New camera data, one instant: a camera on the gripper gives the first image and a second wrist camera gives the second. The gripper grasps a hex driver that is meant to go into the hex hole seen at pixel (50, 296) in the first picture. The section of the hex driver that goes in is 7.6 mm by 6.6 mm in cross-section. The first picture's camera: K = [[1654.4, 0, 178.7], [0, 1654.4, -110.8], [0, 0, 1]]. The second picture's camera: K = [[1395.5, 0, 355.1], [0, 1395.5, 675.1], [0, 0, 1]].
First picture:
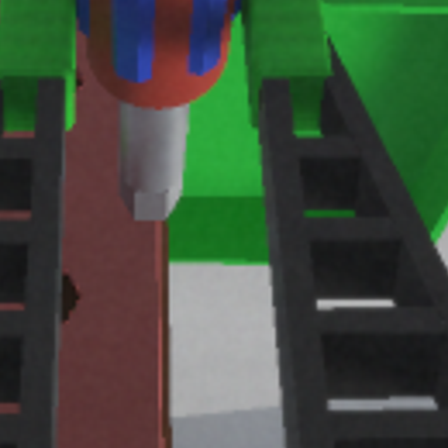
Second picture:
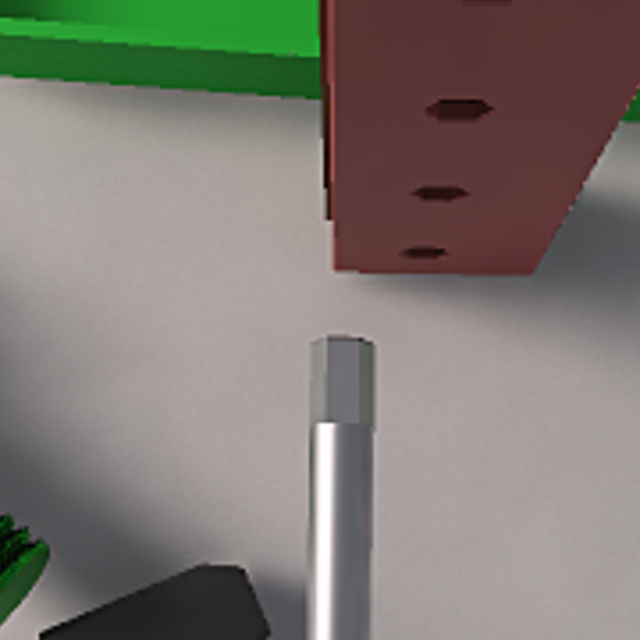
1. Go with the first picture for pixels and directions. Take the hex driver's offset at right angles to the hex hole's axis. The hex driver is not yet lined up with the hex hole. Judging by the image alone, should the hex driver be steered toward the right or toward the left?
Toward the left
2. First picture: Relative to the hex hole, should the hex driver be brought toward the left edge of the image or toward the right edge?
It should be brought toward the left edge.
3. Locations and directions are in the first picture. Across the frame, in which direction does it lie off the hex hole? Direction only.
right
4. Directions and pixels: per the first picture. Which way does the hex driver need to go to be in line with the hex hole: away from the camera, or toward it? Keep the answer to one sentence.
It needs to go toward the camera.
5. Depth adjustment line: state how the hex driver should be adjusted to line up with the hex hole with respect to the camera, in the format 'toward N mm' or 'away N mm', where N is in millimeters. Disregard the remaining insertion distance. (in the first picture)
toward 4 mm
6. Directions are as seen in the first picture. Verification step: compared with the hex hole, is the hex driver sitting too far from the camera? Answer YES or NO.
YES
